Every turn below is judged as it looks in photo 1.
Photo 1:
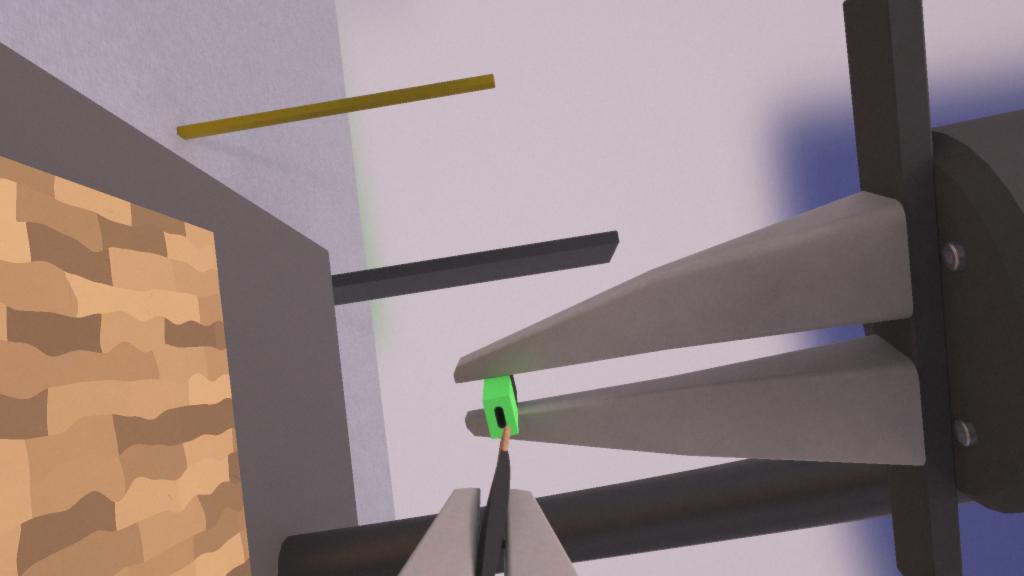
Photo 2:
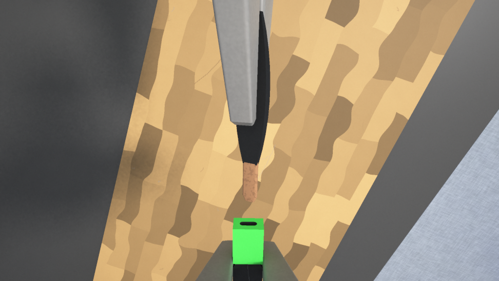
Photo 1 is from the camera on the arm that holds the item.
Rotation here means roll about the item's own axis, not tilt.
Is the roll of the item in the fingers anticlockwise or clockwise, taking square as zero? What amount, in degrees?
clockwise, 11.7°

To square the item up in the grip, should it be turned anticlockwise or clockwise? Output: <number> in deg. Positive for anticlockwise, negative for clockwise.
11.7
